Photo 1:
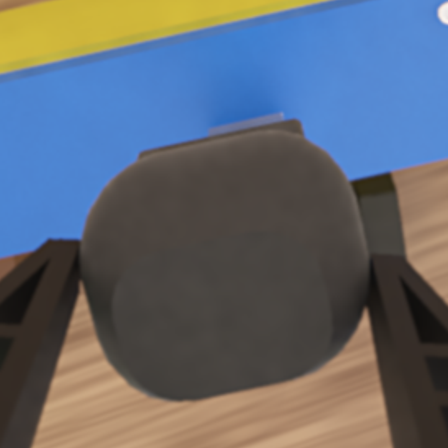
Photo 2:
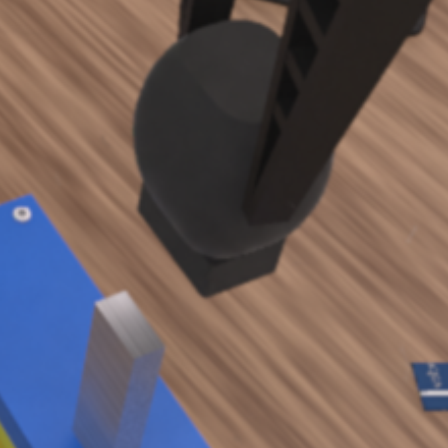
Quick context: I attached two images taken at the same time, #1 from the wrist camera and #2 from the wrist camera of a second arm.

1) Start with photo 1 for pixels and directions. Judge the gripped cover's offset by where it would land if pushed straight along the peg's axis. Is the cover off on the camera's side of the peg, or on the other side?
the camera's side
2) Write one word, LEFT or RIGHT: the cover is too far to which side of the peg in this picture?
LEFT
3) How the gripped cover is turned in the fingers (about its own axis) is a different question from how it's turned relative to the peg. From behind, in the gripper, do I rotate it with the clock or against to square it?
with
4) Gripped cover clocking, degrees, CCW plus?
+16°
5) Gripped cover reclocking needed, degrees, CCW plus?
-16°
